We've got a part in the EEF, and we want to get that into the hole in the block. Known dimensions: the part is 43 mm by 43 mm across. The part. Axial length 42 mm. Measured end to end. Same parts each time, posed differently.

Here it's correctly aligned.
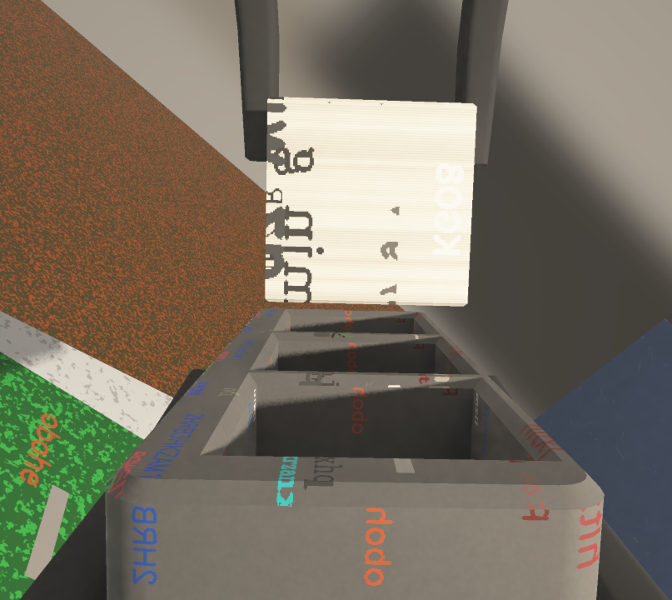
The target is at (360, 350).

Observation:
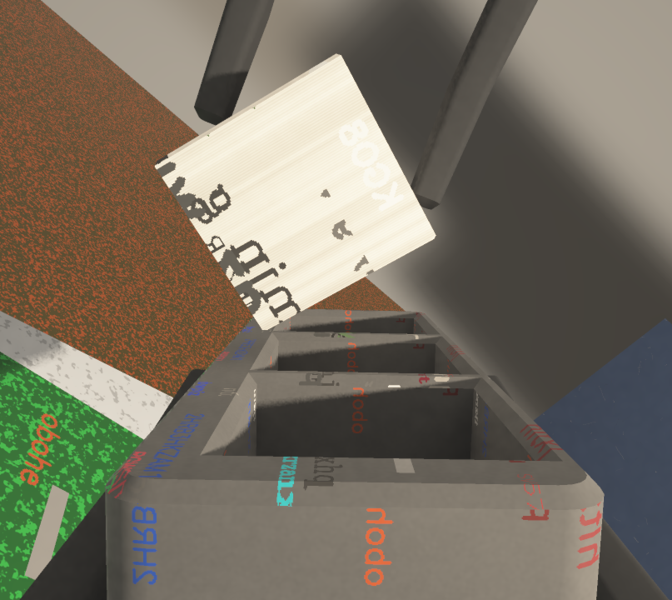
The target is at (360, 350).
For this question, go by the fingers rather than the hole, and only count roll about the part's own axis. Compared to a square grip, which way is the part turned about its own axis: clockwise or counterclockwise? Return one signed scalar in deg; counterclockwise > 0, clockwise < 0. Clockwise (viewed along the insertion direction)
7

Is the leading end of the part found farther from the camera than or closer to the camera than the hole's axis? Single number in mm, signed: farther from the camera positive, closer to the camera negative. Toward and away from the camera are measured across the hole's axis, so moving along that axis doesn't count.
2.6

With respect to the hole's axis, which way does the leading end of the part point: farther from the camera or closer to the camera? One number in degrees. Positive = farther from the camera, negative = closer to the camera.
15

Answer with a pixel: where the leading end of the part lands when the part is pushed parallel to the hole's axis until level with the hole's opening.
(343, 347)

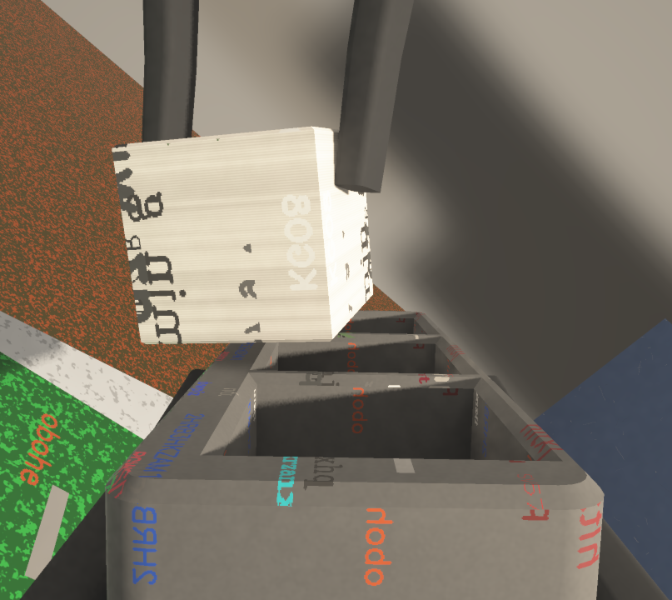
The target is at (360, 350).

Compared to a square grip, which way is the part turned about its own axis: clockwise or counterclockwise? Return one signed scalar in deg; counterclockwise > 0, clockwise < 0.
14

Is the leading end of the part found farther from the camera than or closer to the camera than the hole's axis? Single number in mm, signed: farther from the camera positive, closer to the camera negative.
-2.4

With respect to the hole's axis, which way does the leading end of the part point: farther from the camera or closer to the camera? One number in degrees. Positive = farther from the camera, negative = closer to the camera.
5

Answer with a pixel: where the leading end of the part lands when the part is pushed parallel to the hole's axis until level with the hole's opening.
(268, 350)

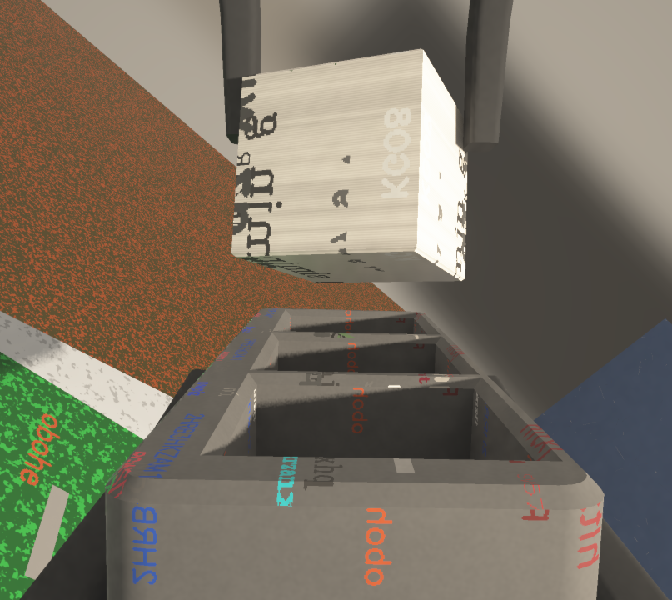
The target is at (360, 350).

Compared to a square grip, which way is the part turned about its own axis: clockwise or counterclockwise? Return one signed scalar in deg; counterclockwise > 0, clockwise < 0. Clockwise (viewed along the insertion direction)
-24

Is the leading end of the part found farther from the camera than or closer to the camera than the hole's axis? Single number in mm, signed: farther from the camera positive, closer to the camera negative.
-2.3

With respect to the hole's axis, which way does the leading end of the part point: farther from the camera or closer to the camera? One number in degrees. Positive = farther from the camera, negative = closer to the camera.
-13

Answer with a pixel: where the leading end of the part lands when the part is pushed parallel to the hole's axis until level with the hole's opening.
(354, 351)

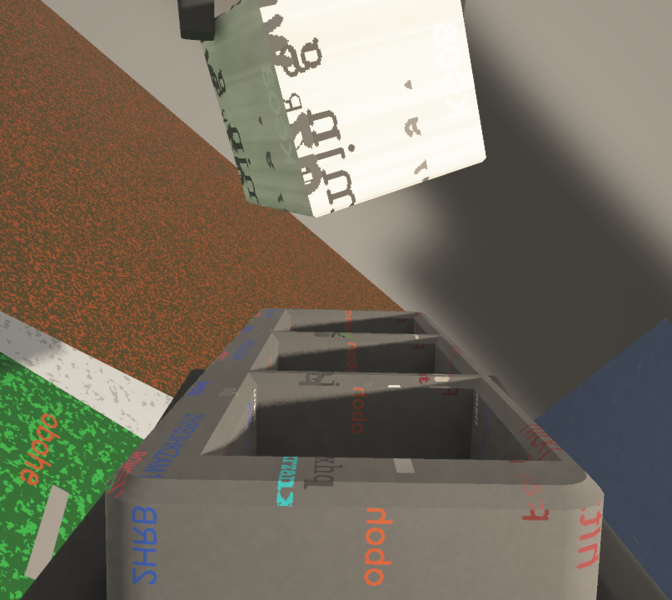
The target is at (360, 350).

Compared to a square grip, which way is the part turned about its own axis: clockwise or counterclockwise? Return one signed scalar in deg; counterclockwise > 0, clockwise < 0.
14

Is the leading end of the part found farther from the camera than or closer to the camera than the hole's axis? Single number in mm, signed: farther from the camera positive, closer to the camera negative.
-1.7

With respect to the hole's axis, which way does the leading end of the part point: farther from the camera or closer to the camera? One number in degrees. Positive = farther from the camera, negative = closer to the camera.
13

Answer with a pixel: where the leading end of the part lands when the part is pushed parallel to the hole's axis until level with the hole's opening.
(353, 351)

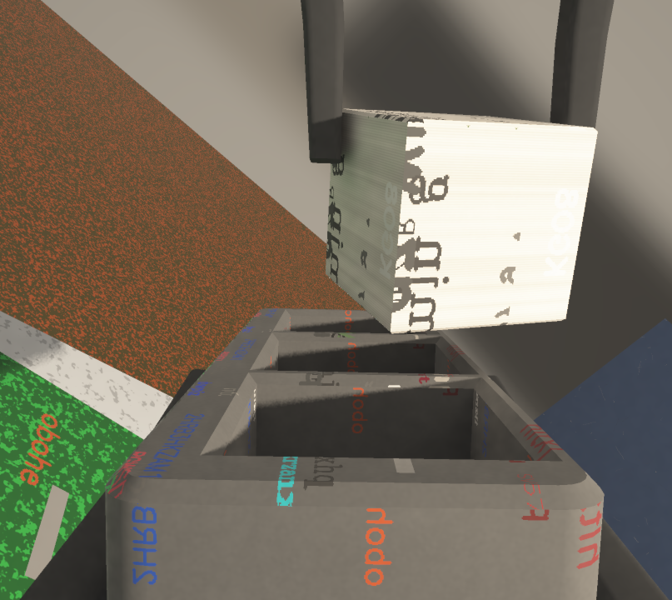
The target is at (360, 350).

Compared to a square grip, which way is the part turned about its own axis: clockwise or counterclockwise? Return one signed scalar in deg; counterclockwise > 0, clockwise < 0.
19

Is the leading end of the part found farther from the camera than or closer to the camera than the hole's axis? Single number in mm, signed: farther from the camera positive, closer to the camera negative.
0.0

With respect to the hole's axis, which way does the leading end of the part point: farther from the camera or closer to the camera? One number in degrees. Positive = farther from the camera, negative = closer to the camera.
11

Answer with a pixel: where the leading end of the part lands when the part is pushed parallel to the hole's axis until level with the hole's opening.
(433, 353)

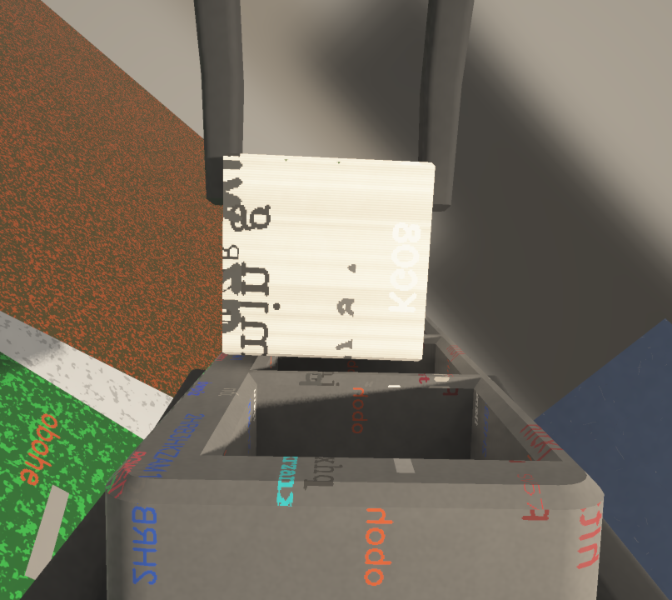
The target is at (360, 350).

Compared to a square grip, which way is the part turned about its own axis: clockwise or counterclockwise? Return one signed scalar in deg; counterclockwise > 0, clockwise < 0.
0

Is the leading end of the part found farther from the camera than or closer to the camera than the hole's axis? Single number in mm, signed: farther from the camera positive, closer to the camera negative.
0.6

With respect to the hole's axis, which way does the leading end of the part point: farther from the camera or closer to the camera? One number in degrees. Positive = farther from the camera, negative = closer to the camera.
5

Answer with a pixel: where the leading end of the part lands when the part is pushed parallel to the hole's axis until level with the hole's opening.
(324, 348)

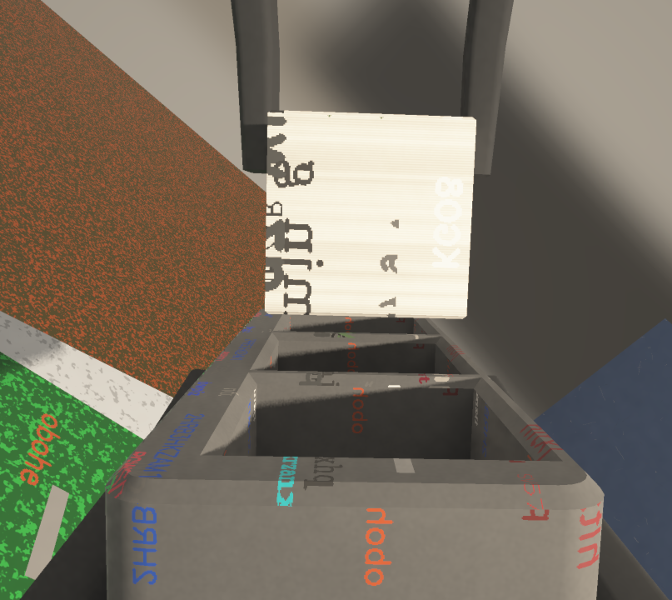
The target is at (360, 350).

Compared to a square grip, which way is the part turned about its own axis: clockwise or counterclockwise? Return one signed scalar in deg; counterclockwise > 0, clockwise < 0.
7

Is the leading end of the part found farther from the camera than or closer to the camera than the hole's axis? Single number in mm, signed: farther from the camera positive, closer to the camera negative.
0.1

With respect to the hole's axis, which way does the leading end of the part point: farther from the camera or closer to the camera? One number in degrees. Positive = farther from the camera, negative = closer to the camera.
0

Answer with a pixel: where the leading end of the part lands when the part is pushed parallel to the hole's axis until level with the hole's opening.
(360, 350)
